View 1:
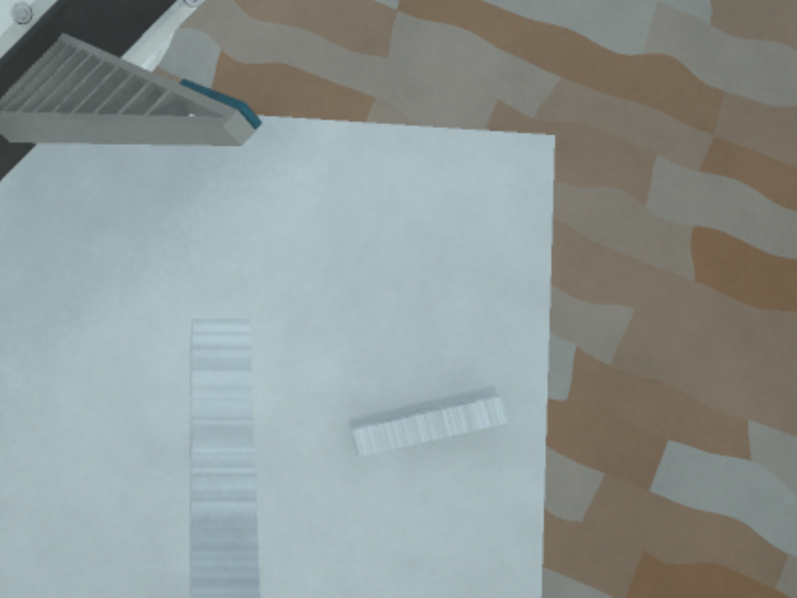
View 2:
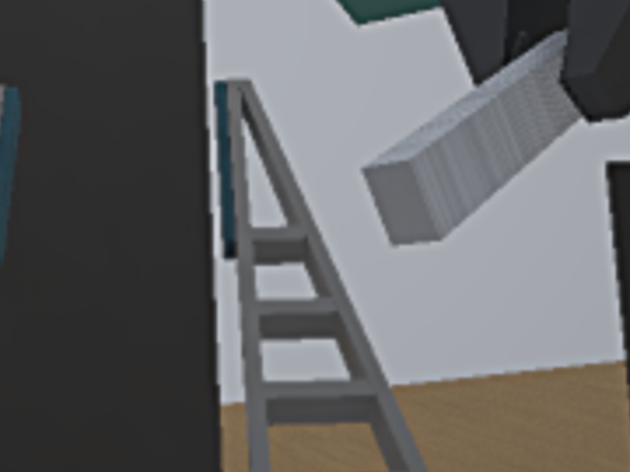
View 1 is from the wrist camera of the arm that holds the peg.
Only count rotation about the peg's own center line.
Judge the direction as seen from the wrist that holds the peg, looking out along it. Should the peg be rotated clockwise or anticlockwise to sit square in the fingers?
anticlockwise
